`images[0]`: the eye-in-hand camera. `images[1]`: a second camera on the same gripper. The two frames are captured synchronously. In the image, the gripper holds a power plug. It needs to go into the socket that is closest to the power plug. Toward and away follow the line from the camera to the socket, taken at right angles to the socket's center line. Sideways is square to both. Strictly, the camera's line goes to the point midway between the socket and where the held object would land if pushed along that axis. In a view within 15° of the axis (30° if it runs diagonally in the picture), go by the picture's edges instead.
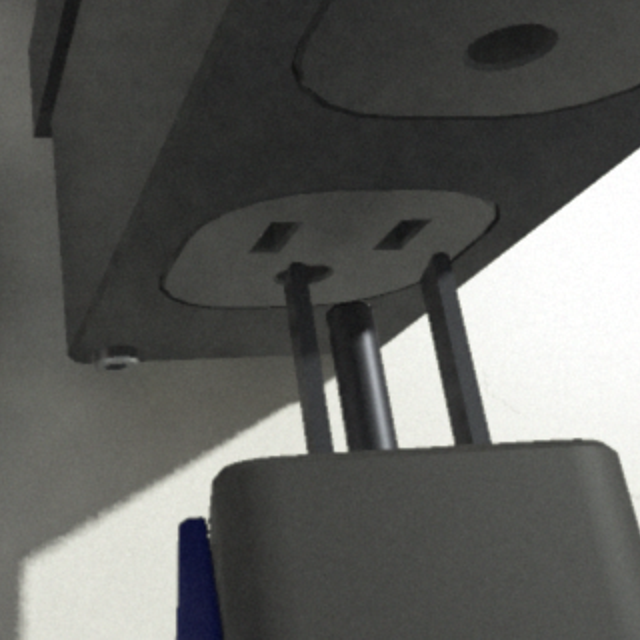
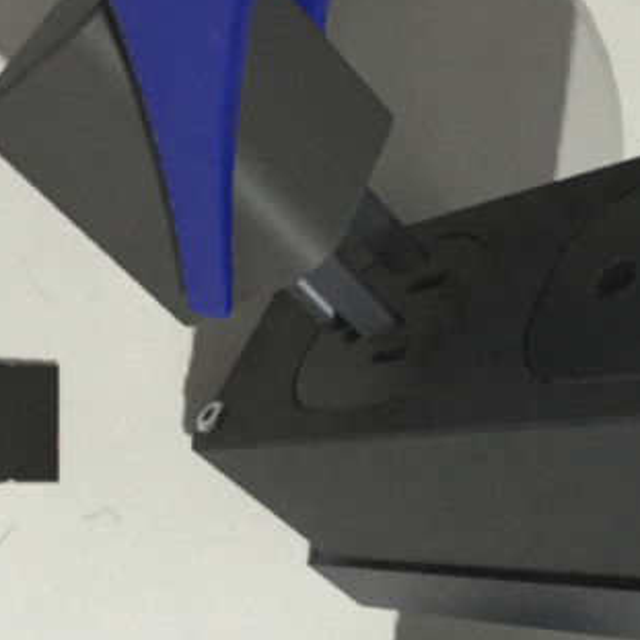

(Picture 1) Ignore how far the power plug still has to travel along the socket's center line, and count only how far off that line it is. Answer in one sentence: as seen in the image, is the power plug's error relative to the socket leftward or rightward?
Its error is rightward.
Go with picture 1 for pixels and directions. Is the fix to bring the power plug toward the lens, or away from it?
Away from the lens, 2.0 mm.
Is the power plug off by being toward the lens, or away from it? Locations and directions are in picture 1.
Toward the lens, 2.0 mm.
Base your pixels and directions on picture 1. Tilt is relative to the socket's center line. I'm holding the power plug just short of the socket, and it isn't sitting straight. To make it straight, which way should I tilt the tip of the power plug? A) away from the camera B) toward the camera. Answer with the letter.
B
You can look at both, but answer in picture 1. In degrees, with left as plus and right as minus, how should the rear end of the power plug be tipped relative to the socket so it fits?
-2°
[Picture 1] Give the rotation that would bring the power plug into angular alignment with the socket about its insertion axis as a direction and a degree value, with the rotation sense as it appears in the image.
clockwise 13 deg
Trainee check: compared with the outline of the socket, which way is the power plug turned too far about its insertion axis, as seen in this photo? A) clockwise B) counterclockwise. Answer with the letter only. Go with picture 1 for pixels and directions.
B
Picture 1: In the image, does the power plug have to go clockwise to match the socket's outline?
Yes.
